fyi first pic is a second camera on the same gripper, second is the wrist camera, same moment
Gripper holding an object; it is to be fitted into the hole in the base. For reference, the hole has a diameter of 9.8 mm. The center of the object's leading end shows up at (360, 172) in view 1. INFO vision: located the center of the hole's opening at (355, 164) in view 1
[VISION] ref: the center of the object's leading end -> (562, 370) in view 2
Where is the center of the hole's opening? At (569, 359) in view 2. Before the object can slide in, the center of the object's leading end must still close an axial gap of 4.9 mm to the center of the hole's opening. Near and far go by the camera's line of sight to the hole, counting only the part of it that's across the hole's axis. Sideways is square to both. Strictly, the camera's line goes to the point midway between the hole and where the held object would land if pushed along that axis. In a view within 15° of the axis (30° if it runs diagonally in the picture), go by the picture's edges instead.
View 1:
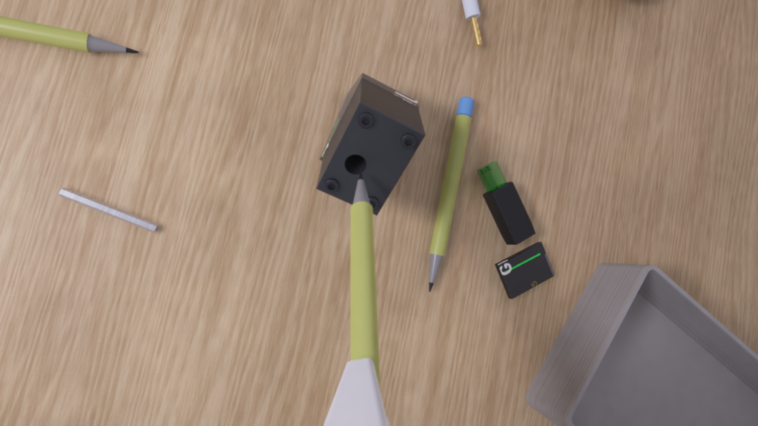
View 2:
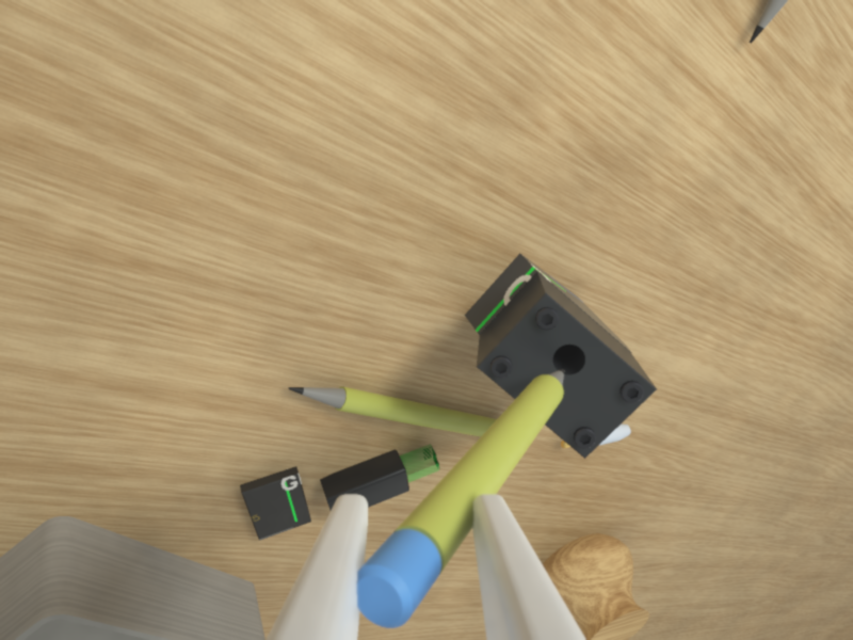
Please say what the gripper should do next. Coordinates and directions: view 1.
Swing the object's back end 3° left and 17° toward the camera, pivoting on its leading end. Shift the object 2.5 mm left and 1.6 mm toward the camera. Then guide it straight in.
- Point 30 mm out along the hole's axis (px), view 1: (352, 196)
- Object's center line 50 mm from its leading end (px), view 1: (362, 266)
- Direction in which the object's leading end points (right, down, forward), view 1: [-0.04, -0.74, 0.67]
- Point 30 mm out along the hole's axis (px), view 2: (581, 394)
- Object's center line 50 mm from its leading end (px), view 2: (517, 426)
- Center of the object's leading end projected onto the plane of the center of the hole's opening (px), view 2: (561, 365)
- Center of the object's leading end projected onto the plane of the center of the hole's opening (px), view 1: (361, 168)
